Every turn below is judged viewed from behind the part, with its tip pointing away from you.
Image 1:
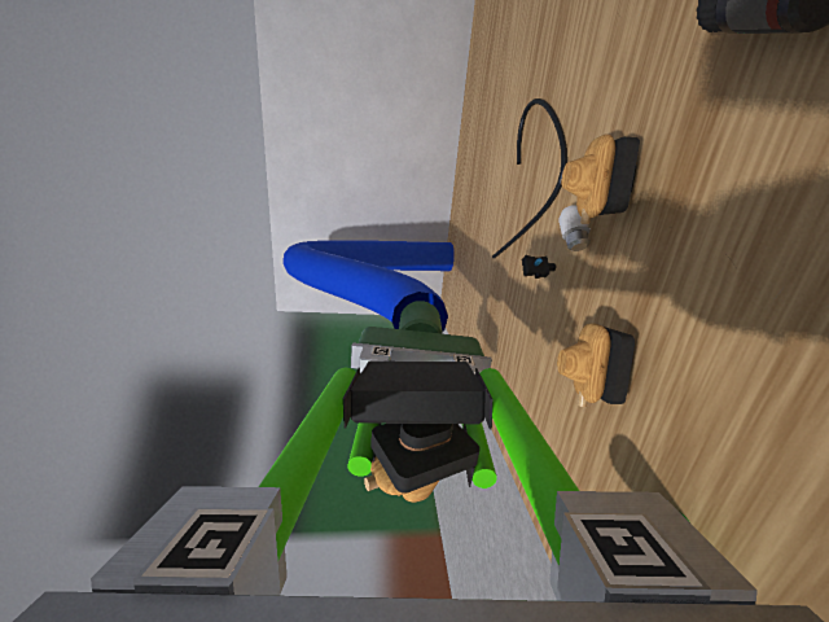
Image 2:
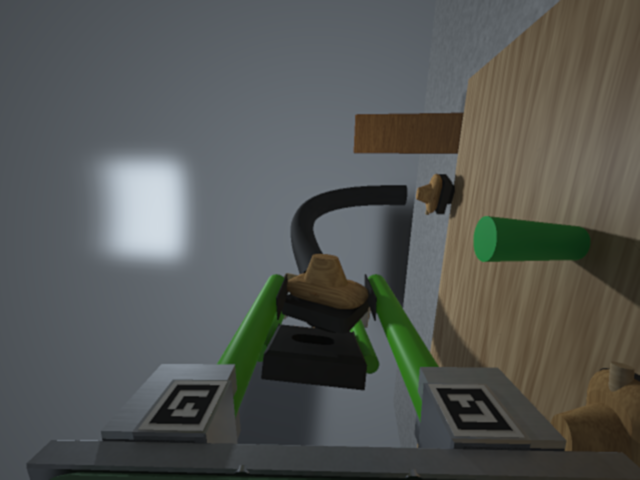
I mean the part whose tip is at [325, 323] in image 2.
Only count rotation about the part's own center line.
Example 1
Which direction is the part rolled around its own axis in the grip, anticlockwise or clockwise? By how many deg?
Clockwise, 30 degrees
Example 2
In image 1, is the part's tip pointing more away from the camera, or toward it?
Toward
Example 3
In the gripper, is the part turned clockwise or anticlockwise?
Clockwise
